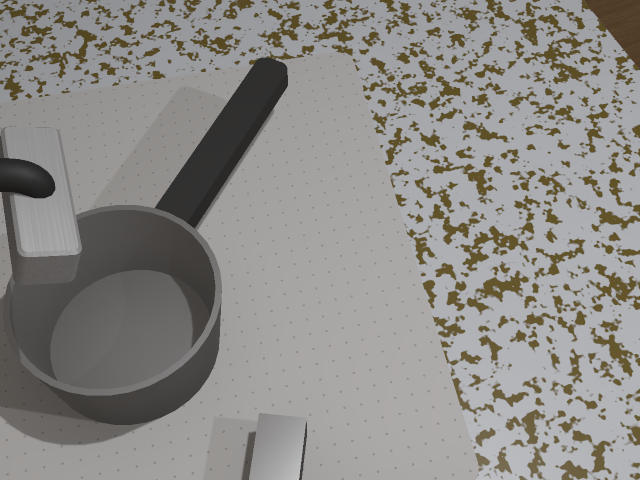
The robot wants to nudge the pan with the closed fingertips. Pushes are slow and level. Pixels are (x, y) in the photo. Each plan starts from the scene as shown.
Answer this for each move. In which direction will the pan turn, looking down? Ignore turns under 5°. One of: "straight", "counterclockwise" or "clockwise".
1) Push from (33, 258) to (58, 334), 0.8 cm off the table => counterclockwise
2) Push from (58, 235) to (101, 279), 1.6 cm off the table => straight
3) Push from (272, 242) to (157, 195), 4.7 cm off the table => counterclockwise
